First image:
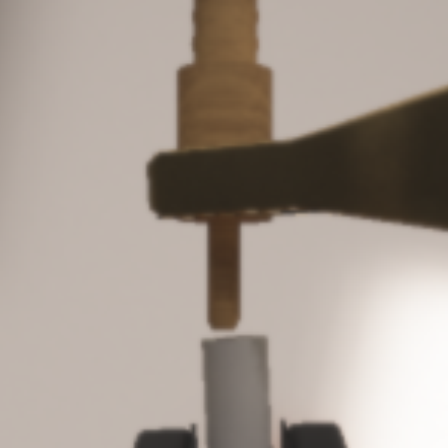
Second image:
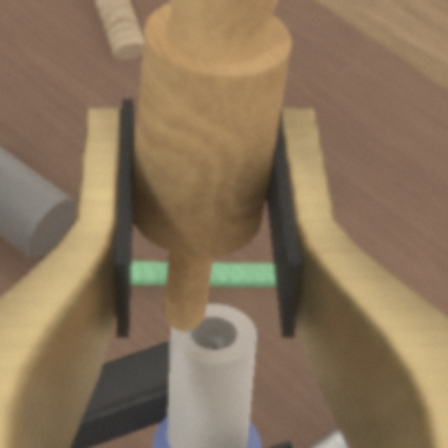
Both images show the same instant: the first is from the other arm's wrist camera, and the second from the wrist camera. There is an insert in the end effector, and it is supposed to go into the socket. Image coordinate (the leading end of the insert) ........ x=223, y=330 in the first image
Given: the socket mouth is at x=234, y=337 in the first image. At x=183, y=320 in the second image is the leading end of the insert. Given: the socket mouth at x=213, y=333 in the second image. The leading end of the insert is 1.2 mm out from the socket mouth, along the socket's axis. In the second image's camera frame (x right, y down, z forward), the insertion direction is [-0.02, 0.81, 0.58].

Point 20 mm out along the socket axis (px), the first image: x=227, y=179
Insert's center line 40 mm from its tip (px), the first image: x=225, y=15
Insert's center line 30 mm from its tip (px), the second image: x=214, y=62
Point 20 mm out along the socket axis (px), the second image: x=223, y=166
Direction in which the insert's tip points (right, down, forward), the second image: [-0.08, 0.79, 0.61]
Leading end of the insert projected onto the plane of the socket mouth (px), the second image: x=182, y=329
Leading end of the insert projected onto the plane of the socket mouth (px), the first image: x=223, y=339

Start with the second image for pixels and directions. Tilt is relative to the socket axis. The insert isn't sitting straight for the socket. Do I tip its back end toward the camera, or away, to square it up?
Away

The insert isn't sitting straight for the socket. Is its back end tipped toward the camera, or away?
Toward

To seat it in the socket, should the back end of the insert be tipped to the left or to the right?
left

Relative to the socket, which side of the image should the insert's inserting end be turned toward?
Right

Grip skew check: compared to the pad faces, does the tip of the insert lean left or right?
Left

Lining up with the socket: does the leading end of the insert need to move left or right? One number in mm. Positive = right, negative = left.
3.0
